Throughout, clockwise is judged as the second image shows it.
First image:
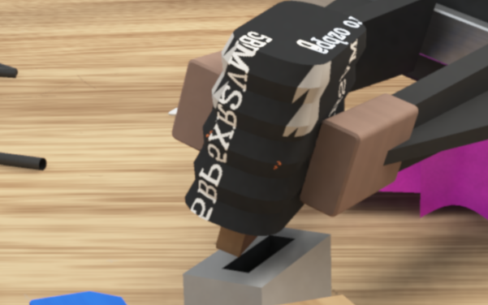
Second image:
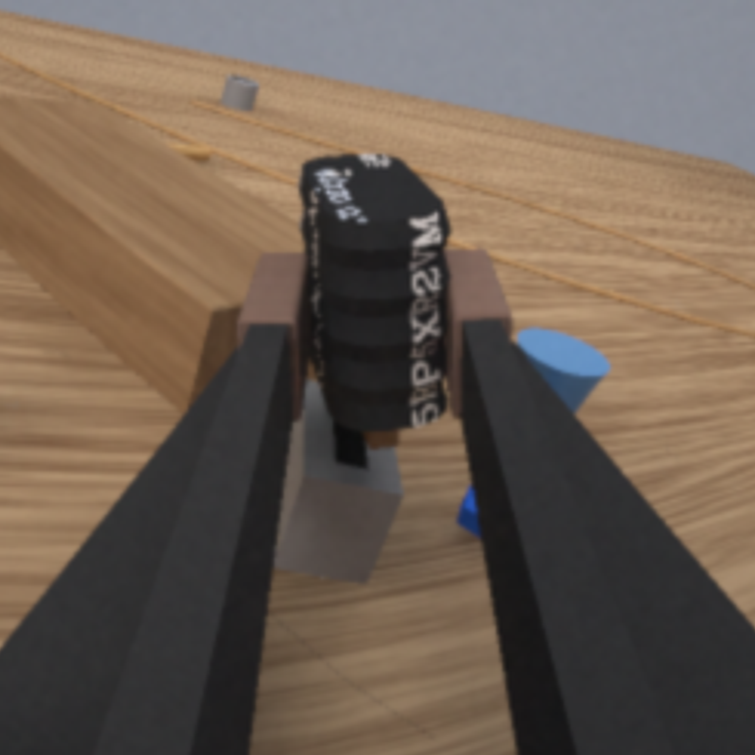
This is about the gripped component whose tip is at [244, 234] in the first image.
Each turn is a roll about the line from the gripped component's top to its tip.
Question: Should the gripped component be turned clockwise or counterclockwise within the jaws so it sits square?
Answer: clockwise
